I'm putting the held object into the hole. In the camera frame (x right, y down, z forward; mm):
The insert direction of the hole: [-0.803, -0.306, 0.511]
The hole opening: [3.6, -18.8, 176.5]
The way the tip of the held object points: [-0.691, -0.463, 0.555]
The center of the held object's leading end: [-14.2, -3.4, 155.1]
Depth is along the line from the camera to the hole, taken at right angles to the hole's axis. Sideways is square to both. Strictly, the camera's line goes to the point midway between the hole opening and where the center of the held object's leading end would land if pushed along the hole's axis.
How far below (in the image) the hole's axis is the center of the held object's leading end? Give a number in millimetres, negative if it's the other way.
19.3
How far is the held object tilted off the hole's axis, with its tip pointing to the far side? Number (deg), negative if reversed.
4
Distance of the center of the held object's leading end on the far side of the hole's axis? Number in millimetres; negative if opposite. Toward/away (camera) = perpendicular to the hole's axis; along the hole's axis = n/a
-25.2
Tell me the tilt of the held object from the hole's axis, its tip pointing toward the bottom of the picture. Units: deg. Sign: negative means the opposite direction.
-11
